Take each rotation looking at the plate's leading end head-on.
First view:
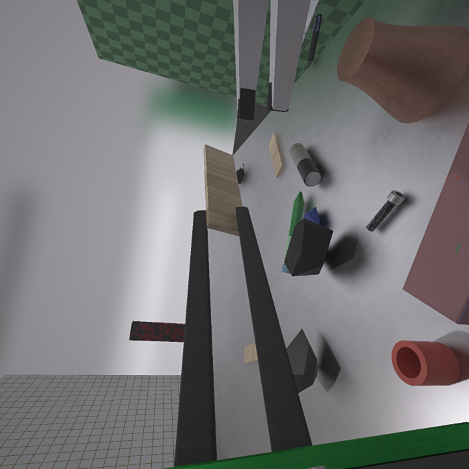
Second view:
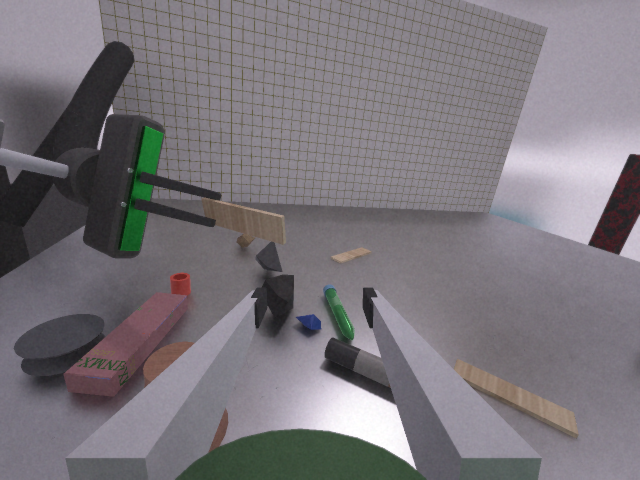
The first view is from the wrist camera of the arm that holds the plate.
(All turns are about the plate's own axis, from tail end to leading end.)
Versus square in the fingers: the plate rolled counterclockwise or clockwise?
counterclockwise
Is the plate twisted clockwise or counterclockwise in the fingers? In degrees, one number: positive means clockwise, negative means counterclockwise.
-28.1
